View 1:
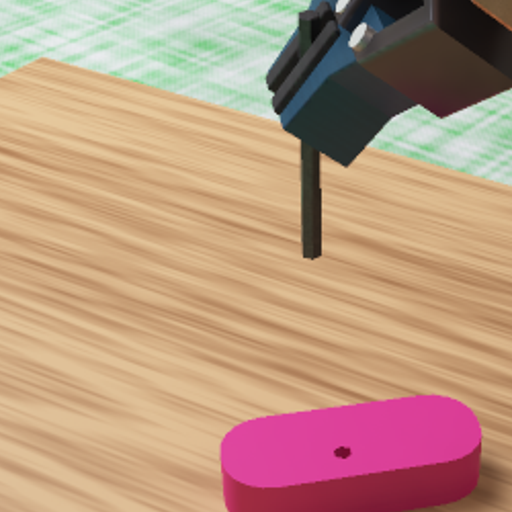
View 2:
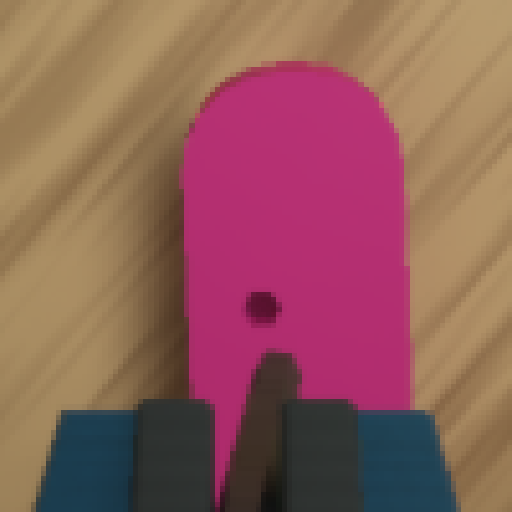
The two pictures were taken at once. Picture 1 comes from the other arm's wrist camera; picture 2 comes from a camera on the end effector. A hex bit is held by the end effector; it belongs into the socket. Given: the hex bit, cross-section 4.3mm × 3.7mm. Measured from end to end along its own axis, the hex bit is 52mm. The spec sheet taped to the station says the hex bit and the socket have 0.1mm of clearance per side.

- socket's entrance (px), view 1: x=342, y=452
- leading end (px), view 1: x=311, y=254
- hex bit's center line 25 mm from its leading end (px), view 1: x=310, y=147
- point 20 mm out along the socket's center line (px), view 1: x=341, y=382
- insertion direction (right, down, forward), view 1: [-0.06, 0.81, 0.58]
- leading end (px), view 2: x=277, y=372
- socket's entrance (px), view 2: x=261, y=309
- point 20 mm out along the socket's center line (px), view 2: x=263, y=350
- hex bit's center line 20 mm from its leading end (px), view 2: x=263, y=438
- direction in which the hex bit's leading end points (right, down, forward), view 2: [0.07, -0.06, 1.00]
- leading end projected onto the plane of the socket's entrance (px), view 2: x=270, y=259
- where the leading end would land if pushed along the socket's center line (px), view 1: x=317, y=452
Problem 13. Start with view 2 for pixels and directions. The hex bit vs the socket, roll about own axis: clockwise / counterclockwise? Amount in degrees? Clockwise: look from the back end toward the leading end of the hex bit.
Unclear from this view: probably between 10 degrees clockwise and 22 degrees counterclockwise. A closer look or another angle would help.
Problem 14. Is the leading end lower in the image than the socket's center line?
no
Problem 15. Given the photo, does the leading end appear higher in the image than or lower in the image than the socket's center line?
higher
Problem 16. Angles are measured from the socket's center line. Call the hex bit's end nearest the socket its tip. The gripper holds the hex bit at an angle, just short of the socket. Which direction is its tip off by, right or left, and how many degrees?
Right, 4 degrees
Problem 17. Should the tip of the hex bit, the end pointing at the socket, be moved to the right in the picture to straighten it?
No
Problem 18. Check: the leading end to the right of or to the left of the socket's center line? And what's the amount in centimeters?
0.10 cm right
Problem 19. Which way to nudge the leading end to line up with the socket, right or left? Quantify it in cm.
0.10 cm left
